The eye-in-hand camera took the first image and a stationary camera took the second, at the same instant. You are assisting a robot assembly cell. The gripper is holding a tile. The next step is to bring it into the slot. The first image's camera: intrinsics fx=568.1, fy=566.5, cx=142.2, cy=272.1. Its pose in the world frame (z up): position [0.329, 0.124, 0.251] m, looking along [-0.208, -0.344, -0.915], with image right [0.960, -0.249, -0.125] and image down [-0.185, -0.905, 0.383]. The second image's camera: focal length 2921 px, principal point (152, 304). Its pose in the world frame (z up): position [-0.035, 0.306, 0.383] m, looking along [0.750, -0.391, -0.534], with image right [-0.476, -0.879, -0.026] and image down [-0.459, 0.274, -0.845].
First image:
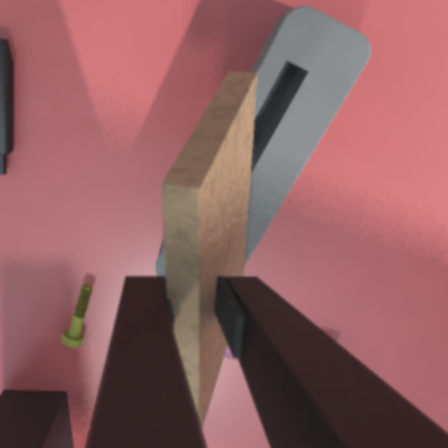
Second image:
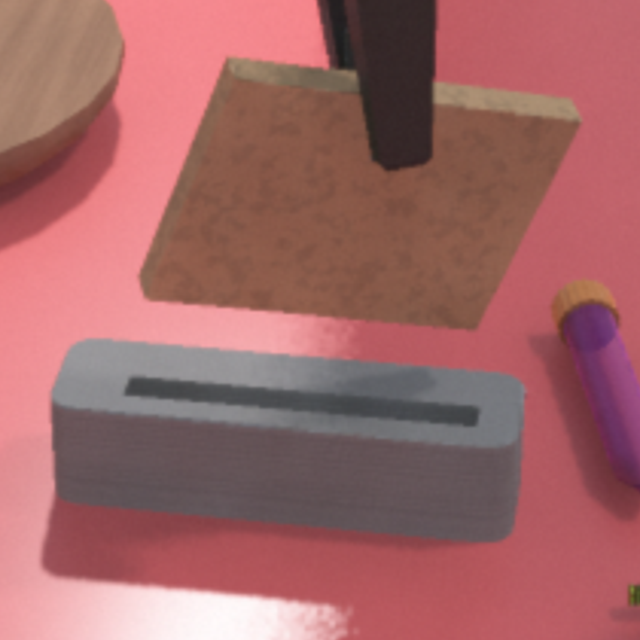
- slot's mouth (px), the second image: (300, 401)
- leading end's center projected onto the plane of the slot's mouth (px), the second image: (309, 401)
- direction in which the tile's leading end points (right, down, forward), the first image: [0.32, -0.61, 0.72]
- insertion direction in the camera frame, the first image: [0.12, -0.38, 0.92]
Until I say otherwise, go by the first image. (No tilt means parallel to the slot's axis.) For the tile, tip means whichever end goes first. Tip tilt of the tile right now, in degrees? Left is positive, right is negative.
-12°
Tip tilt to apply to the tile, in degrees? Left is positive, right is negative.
+12°
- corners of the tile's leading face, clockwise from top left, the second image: (137, 277), (466, 308), (475, 331), (144, 301)
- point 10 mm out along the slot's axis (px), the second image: (300, 353)
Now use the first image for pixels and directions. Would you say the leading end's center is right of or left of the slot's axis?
left
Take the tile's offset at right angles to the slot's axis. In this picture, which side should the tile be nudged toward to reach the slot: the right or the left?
It should be nudged toward the right.
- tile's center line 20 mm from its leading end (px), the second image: (349, 217)
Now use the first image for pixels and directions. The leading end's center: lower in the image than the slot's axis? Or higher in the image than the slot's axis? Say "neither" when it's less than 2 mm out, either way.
neither
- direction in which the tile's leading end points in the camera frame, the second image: [-0.30, 0.73, 0.62]
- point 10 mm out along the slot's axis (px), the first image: (238, 183)
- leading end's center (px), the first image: (236, 199)
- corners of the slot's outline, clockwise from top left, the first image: (286, 60), (308, 71), (195, 272), (176, 263)
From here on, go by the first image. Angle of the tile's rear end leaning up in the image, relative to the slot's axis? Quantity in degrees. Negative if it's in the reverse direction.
-16
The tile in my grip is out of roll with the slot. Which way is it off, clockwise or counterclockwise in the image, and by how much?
Counterclockwise, by 25°.
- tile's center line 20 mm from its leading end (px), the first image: (217, 247)
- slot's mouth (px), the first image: (237, 175)
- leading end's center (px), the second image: (309, 304)
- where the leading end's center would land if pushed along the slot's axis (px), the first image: (234, 179)
